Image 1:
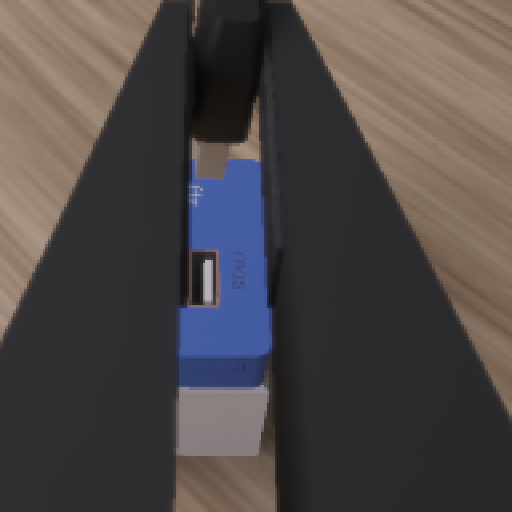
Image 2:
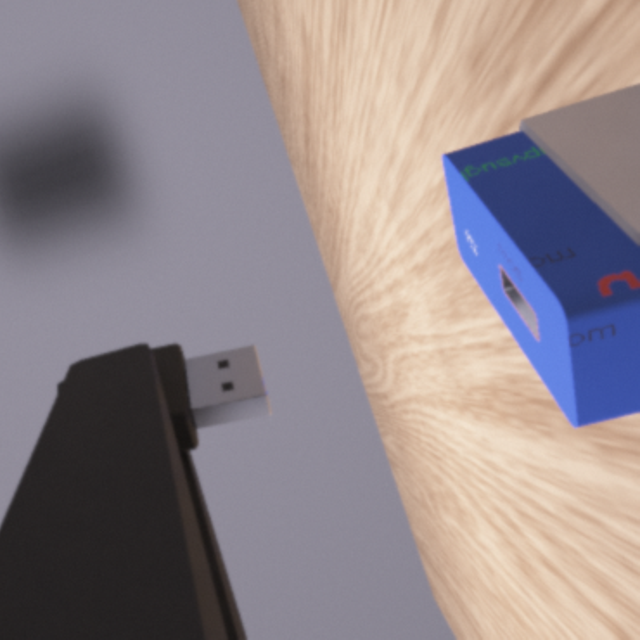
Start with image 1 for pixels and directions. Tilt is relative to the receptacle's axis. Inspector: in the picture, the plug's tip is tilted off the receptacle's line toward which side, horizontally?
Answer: Left
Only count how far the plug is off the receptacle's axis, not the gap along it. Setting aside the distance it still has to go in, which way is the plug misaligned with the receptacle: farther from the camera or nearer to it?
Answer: Nearer
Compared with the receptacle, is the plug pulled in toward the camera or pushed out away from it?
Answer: Pulled in
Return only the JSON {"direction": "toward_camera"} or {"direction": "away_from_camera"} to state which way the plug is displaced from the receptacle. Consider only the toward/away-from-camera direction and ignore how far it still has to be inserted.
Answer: {"direction": "toward_camera"}
